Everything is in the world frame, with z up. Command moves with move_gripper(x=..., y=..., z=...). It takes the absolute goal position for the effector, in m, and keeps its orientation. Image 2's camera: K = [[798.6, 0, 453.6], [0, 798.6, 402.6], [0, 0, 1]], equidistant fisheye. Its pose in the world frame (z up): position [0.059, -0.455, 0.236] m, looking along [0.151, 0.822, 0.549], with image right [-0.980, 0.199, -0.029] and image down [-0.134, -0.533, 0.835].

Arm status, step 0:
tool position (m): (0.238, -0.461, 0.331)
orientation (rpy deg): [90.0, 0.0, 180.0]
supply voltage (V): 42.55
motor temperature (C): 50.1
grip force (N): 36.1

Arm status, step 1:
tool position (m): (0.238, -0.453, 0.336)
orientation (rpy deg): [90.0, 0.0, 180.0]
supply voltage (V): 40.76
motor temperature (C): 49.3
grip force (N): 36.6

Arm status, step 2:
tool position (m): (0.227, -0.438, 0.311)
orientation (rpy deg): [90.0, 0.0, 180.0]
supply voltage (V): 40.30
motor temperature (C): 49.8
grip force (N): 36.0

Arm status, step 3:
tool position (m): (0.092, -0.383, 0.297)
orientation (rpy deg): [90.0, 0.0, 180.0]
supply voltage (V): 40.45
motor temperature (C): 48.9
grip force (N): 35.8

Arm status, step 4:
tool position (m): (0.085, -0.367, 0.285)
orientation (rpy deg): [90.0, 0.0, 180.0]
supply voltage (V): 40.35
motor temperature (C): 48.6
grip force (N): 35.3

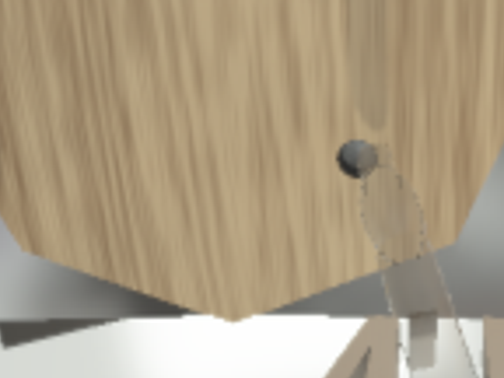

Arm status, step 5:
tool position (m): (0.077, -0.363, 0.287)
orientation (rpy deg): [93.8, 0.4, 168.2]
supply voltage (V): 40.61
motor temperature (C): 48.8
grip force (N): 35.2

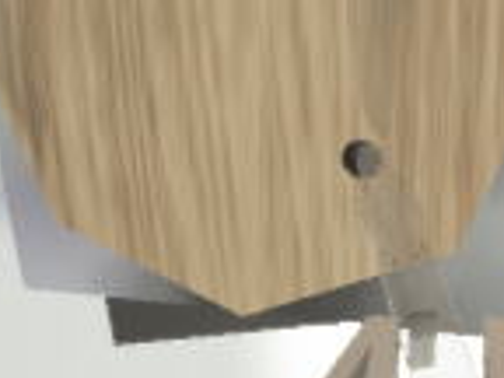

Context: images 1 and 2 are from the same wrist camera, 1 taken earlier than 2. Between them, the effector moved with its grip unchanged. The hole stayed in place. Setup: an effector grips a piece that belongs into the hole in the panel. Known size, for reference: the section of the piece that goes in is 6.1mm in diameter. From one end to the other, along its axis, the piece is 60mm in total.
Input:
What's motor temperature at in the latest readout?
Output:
48.8 C
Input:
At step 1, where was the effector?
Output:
(0.238, -0.453, 0.336)
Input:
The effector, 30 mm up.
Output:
move_gripper(x=0.077, y=-0.363, z=0.317)
